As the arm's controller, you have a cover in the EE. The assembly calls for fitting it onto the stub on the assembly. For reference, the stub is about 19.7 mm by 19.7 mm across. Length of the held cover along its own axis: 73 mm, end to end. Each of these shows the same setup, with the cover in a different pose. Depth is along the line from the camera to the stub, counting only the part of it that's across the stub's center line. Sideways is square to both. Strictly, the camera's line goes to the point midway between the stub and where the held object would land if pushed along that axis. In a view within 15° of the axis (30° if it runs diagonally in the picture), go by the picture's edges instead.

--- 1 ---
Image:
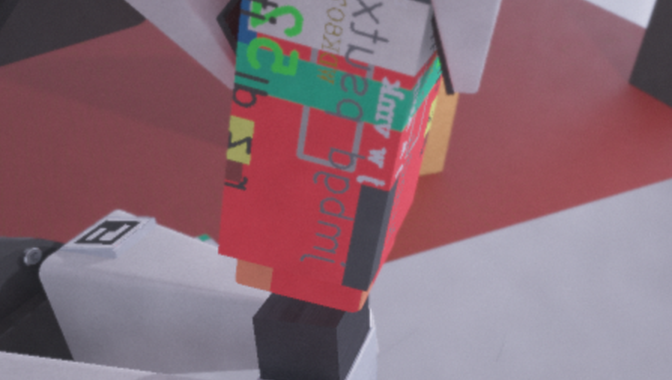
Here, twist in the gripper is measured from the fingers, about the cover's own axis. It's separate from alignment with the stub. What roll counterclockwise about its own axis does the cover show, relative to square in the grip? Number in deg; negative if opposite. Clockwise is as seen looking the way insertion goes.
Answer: 0
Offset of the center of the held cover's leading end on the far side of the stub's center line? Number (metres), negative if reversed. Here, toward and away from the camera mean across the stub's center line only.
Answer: 0.0004
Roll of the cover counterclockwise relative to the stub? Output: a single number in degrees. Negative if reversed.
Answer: 2

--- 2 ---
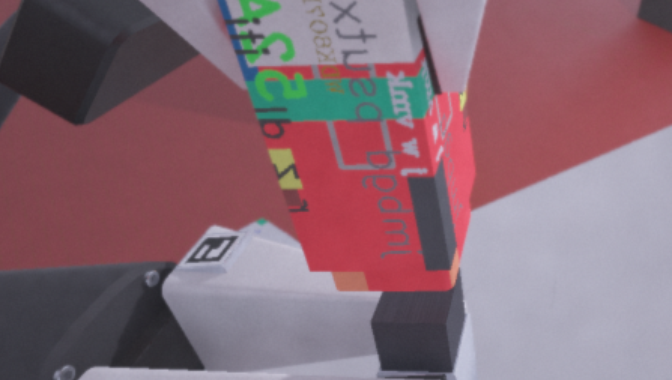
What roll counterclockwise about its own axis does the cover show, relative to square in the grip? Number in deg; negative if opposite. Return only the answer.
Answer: 1
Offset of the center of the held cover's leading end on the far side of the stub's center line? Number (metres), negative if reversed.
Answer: -0.0026
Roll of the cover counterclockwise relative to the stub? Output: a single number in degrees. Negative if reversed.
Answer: 1

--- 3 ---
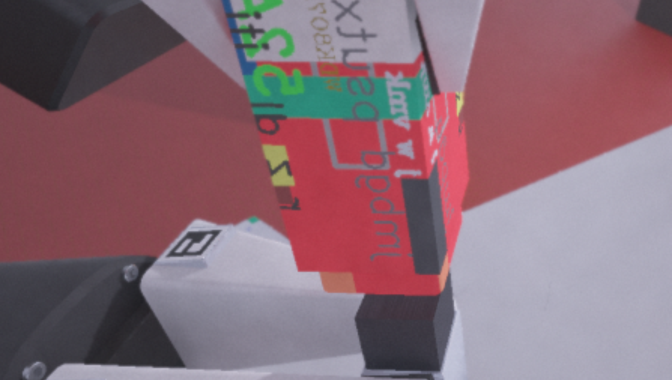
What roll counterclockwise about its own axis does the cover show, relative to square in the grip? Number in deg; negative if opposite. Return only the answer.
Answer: 0
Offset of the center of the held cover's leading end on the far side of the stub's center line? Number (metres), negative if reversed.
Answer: 0.0000
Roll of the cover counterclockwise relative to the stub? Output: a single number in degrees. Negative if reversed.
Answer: 0
